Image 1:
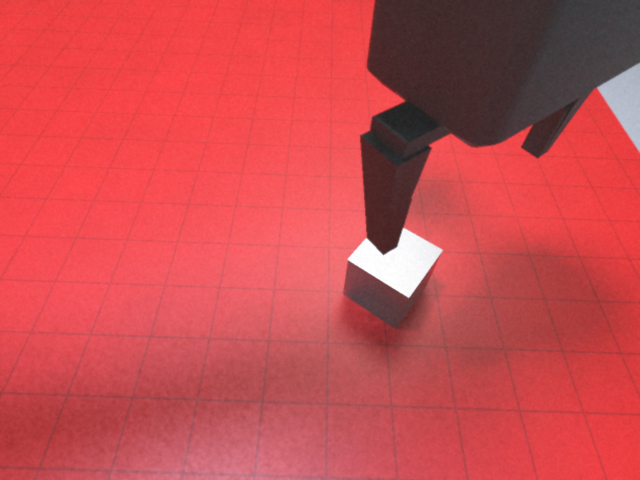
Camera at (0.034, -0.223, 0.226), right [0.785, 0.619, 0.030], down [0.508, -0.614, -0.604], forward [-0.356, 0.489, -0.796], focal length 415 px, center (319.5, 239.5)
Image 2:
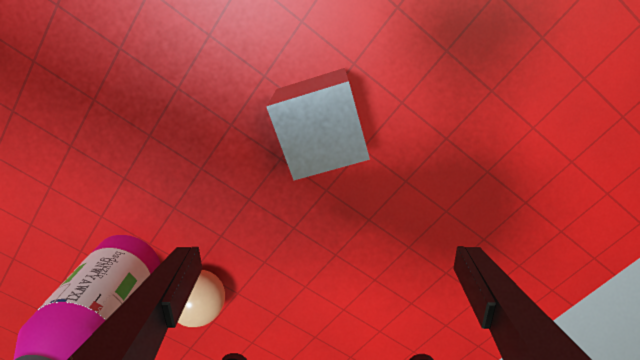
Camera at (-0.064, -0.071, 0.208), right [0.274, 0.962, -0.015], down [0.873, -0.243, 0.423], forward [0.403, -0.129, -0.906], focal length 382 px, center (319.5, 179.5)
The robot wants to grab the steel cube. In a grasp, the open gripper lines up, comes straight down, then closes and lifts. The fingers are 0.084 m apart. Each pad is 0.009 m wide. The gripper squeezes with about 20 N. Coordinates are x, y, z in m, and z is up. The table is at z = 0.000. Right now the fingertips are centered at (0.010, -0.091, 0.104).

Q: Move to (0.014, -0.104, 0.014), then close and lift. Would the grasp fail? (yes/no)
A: yes

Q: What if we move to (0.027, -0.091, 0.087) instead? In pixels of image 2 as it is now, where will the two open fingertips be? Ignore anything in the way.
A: (231, 264) and (446, 264)

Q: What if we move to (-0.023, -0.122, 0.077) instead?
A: (110, 159) and (335, 158)

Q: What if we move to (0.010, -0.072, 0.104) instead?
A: (253, 244) and (512, 244)

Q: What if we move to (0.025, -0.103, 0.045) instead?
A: (227, 211) and (397, 211)
